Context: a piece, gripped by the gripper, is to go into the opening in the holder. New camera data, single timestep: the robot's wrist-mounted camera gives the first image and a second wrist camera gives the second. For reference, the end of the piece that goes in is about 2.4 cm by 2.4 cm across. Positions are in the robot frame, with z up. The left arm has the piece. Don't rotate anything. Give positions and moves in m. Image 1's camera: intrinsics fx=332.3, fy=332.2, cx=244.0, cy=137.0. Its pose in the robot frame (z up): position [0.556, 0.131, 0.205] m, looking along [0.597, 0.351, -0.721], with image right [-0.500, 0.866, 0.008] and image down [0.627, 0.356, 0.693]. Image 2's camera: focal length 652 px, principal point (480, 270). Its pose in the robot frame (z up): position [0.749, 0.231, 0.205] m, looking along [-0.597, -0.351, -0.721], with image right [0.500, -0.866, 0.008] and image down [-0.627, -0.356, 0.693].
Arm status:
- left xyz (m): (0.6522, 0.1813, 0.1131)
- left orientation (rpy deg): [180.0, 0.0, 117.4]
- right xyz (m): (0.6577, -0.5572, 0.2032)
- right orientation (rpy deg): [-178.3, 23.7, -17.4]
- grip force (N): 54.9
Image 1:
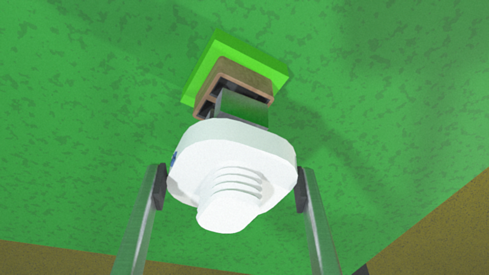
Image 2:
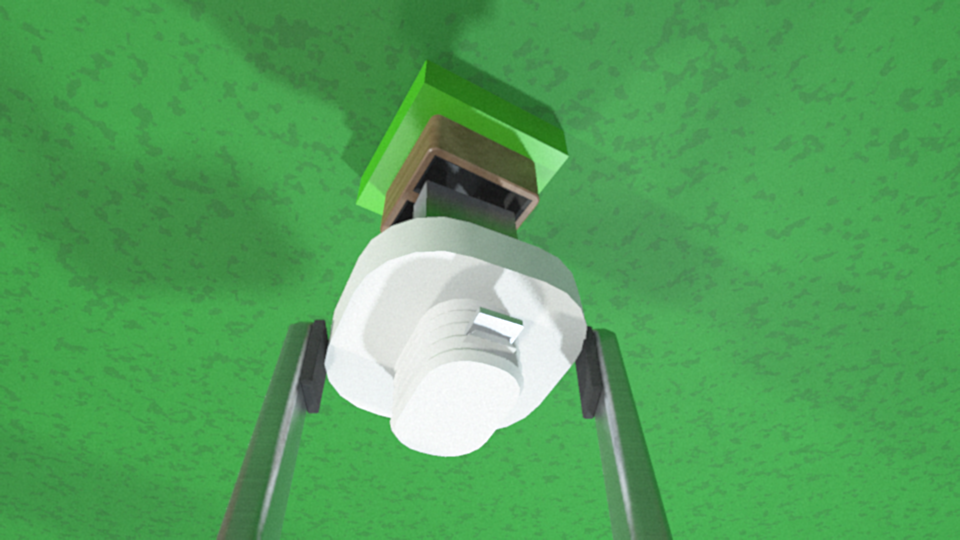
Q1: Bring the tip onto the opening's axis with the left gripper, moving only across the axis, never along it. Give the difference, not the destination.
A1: (0.0018, -0.0009, 0.0000)

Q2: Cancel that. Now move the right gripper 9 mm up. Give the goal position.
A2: (0.6577, -0.5572, 0.2122)
